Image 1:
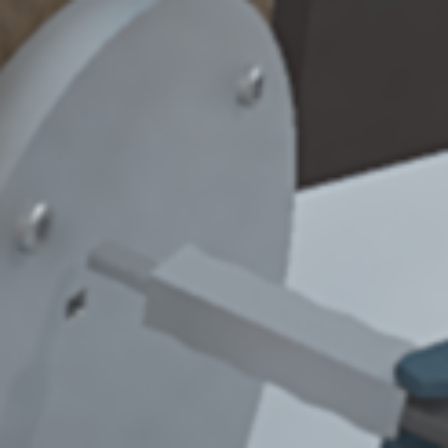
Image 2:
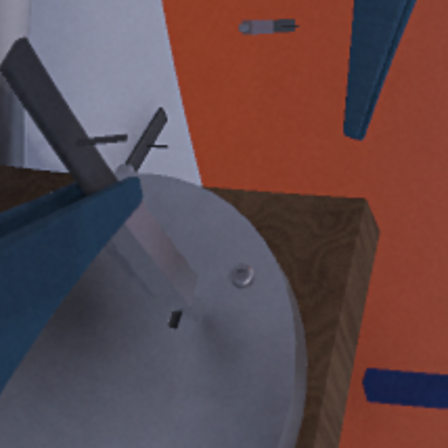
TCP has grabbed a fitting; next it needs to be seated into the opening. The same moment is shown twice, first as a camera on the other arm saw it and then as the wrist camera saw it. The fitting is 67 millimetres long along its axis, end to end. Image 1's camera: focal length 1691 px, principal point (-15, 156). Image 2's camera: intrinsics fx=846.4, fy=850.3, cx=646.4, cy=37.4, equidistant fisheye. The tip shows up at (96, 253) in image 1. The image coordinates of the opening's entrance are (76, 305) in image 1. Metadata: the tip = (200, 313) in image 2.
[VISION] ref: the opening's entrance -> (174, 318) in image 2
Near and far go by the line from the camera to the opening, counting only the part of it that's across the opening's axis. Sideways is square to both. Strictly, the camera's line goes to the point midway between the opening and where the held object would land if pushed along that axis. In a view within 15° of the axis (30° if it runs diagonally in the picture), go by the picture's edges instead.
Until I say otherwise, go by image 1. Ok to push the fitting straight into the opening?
Not yet. Swing the fitting's rear end 7° up in the image, pivoting on its tip. Roll it 6° clockwise, as seen from its rear end. Move the fitting 5.5 mm down in the image and 4.0 mm farther from the camera. Then guide it straight in.
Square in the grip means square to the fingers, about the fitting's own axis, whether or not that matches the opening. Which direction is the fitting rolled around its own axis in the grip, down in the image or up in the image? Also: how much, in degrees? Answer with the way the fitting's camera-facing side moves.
Unclear from this view: somewhere between 2° up and 27° down. I'd look again from closer, or from another side.
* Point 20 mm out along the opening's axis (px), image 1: (260, 364)
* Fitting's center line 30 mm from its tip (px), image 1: (374, 380)
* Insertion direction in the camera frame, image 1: [-0.85, -0.24, 0.47]
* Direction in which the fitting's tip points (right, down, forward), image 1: [-0.80, -0.35, 0.50]
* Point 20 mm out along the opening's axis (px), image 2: (130, 268)
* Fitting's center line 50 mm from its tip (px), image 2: (67, 136)
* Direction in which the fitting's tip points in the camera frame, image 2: [0.08, 0.76, 0.65]
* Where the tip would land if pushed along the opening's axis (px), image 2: (204, 319)
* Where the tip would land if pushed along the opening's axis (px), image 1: (76, 247)
